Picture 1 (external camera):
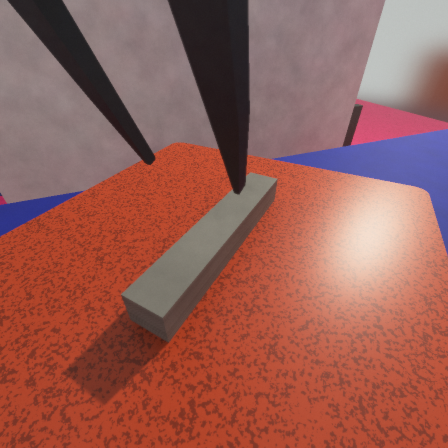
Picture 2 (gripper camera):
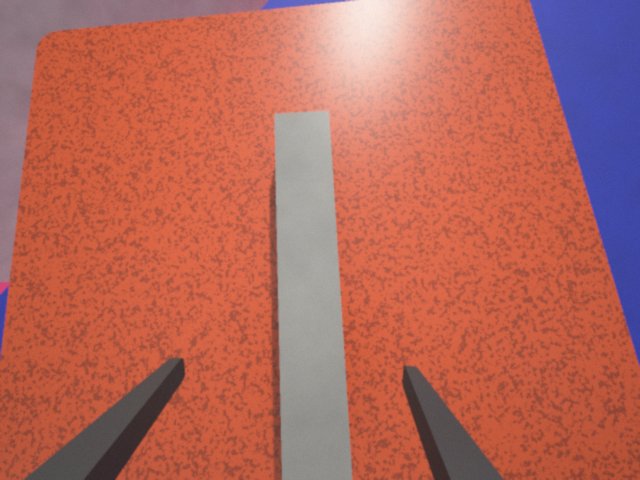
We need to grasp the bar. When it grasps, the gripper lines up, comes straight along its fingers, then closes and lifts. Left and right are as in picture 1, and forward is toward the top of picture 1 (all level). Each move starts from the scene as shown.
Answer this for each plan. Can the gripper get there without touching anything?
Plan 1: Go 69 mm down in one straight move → Yes.
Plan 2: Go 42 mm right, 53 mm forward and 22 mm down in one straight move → Yes.
